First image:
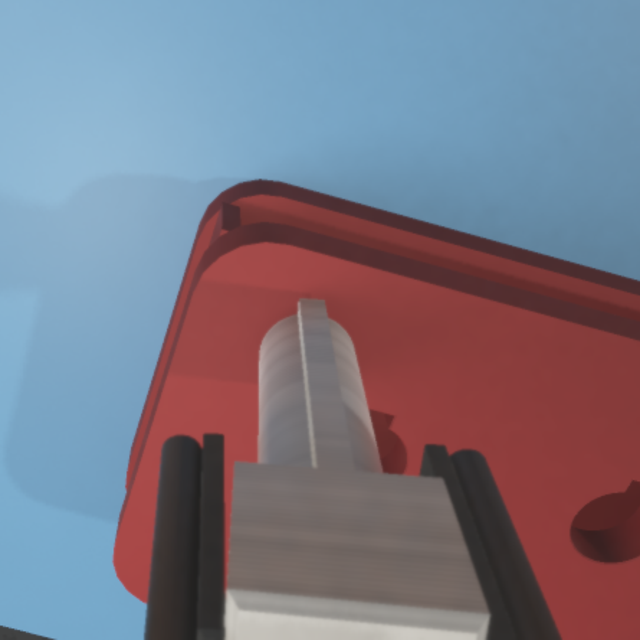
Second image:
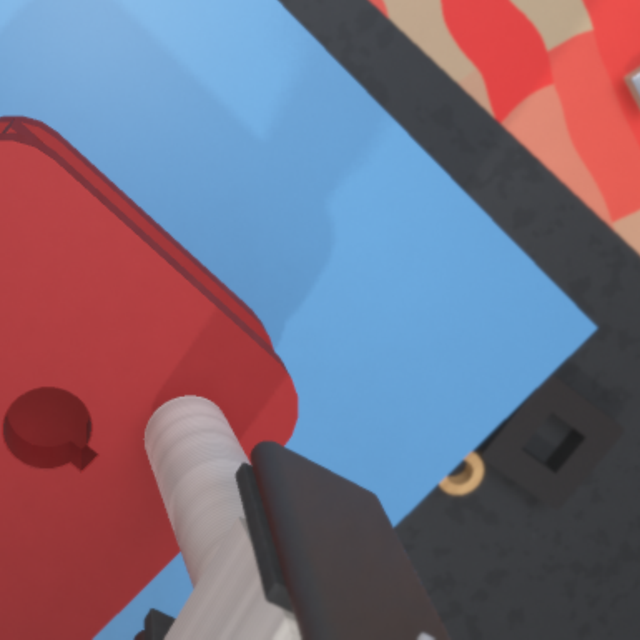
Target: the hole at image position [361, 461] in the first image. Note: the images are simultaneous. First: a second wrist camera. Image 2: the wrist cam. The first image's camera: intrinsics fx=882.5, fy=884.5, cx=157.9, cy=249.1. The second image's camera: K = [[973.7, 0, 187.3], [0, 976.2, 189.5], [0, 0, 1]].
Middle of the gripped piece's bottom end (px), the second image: (186, 435)

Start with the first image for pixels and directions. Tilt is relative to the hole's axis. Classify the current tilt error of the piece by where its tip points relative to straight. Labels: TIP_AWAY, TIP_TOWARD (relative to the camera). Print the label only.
TIP_AWAY

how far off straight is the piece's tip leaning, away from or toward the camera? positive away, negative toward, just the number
+6°
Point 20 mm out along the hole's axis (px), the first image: (381, 552)
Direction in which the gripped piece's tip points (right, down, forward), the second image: [-0.20, -0.22, 0.95]
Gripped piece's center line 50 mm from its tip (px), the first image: (332, 589)
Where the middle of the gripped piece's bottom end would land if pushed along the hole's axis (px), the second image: (184, 428)

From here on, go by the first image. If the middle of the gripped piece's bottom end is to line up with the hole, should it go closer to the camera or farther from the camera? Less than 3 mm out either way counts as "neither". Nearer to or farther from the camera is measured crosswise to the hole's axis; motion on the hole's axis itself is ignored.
Farther

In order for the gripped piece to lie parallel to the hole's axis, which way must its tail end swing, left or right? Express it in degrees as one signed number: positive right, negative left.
1

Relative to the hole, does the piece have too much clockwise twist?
No.

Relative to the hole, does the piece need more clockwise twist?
Yes.
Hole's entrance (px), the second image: (47, 428)
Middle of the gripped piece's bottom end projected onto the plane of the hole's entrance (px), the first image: (305, 347)
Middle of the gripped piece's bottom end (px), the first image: (306, 357)
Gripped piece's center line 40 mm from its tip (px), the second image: (253, 587)

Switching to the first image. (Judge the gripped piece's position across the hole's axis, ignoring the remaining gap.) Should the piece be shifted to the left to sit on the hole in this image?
No

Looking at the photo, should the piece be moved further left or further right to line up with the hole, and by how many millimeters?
Further right, 5.1 mm
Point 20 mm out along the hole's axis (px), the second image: (43, 492)

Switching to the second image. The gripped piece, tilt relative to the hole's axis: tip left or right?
Left

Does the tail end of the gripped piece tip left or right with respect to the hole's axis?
Right
